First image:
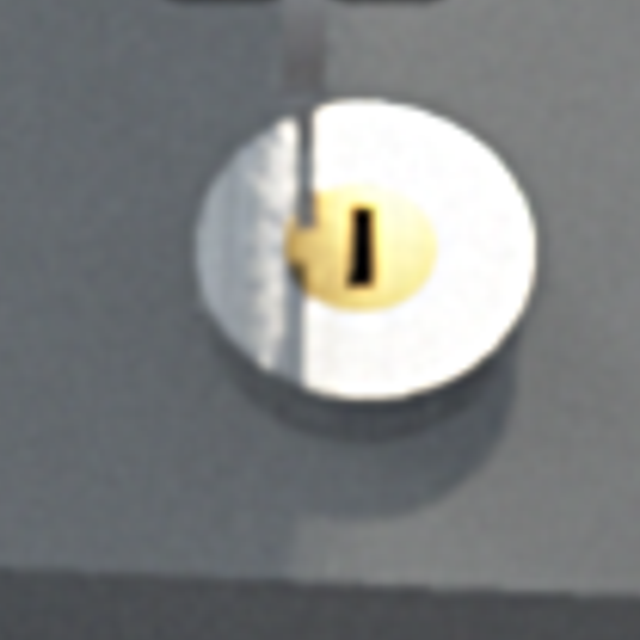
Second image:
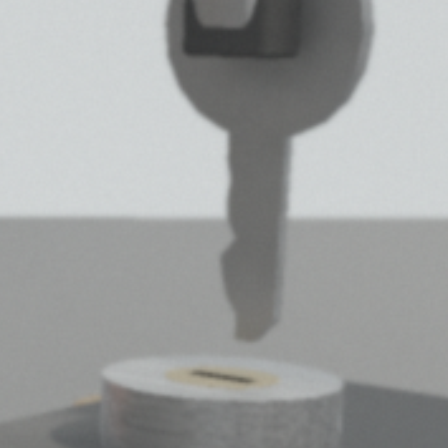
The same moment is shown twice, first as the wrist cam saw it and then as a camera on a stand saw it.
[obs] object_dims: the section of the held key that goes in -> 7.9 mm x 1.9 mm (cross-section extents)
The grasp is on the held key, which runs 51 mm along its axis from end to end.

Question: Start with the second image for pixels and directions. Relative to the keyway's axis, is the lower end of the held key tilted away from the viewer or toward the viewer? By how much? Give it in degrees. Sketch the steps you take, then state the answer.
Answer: If it were straight, the held key would be seen about 81° from end-on
It's seen about 80° from end-on
Its top leans 81 - 80 = 1° toward the viewer, so its lower end points away from the viewer
Final answer: away, 1°

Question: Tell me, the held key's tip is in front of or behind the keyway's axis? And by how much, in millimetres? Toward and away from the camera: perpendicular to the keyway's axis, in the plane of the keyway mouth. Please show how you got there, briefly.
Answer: The second image: lower end at [246, 340], keyway at [222, 377]
The first image: lower end at [304, 218], keyway at [362, 246]
Let g be the gap along the axis, d the offset away from the second image's camera, and s the offset to the right in the second image
s ≈ 2.7 mm
In the second image it looks 4.7 mm out along the axis: 0.98 g + 0.18 d = 4.7
In the first image it looks -5.0 mm across the axis (right is positive): -0.84 d - 0.53 s = -5.0
Solving: g = 4.0 mm, d = 4.2 mm
Final answer: behind, 4.2 mm
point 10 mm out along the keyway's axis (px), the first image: [366, 180]
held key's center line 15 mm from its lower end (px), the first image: [304, 108]
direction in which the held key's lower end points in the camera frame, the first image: [0.00, 0.39, 0.92]
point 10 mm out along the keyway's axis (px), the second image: [225, 295]
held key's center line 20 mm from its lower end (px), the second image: [257, 176]
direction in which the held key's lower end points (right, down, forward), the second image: [-0.04, 0.98, 0.17]
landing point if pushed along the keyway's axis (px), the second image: [245, 372]
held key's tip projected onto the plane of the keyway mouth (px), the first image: [304, 243]

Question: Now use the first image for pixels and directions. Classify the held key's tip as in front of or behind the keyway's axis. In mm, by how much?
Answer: behind, 0.2 mm

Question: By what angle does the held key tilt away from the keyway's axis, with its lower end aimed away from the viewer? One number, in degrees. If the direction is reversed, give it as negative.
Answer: -1

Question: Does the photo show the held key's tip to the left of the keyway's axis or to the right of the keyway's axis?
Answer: left

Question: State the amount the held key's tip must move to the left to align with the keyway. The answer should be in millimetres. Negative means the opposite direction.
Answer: -5.0
